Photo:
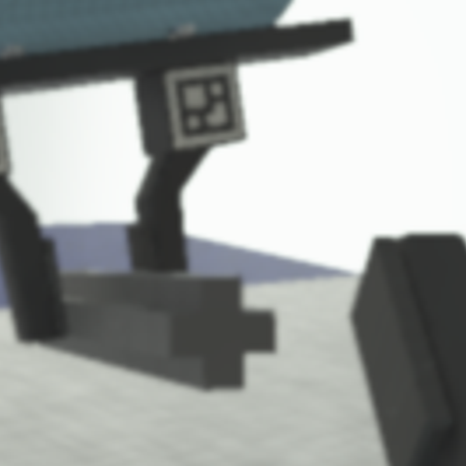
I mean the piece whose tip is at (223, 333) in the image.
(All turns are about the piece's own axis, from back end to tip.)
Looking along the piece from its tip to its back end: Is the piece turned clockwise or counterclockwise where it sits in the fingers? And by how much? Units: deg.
clockwise, 7°

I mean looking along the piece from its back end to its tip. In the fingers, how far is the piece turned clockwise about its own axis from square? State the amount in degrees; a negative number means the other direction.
-7

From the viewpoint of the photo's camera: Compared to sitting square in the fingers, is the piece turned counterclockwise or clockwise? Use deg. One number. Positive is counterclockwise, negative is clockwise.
-7
